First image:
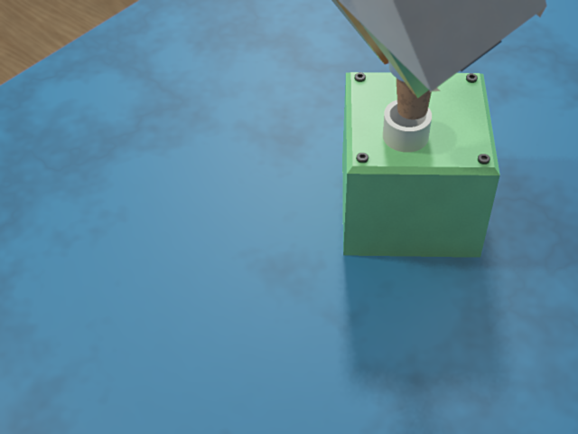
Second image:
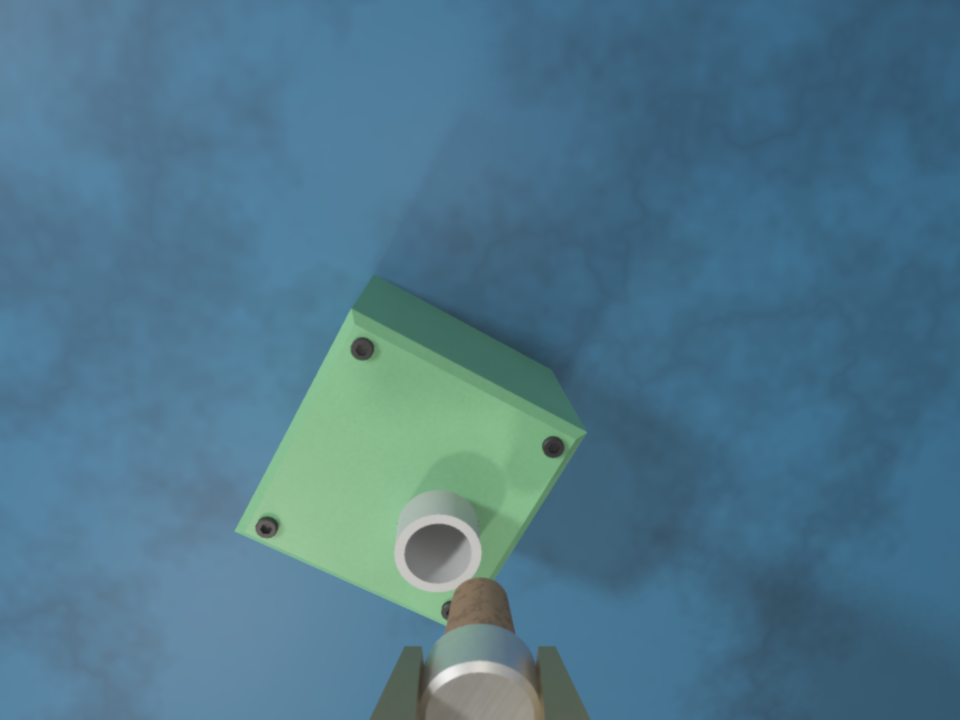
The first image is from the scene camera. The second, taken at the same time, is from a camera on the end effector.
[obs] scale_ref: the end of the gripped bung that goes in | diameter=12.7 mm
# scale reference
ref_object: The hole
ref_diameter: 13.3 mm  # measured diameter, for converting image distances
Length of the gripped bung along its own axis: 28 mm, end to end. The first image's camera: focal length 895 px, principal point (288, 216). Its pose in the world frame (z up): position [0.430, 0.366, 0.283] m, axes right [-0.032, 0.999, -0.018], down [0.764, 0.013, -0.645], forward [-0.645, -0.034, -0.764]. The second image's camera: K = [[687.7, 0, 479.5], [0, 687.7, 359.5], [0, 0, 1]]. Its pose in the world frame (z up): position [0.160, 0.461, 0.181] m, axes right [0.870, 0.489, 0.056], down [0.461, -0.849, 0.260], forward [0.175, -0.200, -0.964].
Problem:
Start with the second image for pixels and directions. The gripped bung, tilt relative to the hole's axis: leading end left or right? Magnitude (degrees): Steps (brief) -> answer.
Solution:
Leading end at (480, 602)
20 mm back along its center line: (480, 679)
If it were straight, that would be at (487, 678)
The difference has a component of 7.2 px left
At about 6.42 px/mm, that's 7.2 / 6.42 = 1.1 mm
Its tail end leans asin(1.1 / 20) = 3° that way, so its leading end points right
=> 3 degrees right
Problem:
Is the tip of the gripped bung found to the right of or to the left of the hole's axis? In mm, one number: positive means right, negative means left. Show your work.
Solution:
Leading end at (480, 602), hole at (438, 554)
Gap along the axis ≈ 10.4 mm
Pushed straight in, it lands at (477, 570)
Its miss has a component of 38.1 px right
Scale that way ≈ 5.07 px/mm
Offset = 38.1 / 5.07 = 7.5 mm
=> 7.5
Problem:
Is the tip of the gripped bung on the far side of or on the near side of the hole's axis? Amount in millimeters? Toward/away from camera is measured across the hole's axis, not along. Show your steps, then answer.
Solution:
The second image: leading end at (480, 602), hole at (438, 554)
The first image: leading end at (412, 109), hole at (408, 114)
Let g be the gap along the axis, d the offset away from the second image's camera, and s the offset to the right in the second image
s ≈ 7.5 mm
In the second image it looks 8.6 mm out along the axis: 0.51 g + 0.86 d - 0.04 s = 8.6
In the first image it looks 1.8 mm out along the axis: 0.73 g - 0.43 d - 0.53 s = 1.8
Solving: g = 10.4 mm, d = 4.2 mm
=> 4.2 mm to the far side
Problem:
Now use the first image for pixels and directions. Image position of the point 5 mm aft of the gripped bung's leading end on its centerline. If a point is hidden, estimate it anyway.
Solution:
(413, 98)
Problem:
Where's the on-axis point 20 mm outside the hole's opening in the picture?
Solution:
(412, 71)
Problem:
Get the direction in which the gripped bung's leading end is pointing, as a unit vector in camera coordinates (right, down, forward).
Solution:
[0.05, 0.68, 0.73]
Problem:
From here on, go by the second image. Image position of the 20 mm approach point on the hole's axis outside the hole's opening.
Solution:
(437, 617)
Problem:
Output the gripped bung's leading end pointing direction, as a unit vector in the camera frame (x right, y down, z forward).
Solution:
[0.00, -0.26, 0.96]
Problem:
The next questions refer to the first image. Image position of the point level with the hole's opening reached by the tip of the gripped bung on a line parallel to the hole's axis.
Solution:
(410, 131)
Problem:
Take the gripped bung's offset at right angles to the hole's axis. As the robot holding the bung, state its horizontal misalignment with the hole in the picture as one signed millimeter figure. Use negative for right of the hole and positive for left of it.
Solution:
-1.4 mm
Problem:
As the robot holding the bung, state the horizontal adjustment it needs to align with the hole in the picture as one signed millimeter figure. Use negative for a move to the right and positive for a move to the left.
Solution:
+1.4 mm
